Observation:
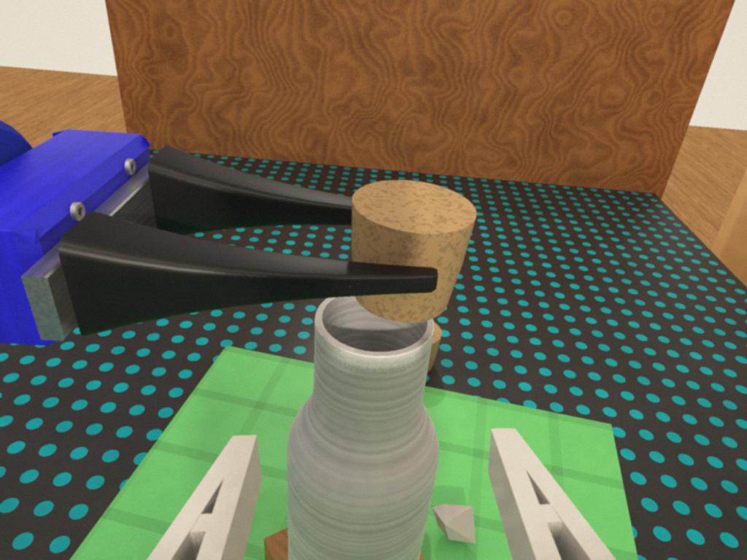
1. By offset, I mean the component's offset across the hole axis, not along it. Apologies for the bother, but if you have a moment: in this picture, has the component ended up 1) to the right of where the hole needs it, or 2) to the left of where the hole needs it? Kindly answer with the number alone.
1
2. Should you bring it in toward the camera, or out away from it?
Out away from it
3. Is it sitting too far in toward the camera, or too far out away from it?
Too far in toward the camera
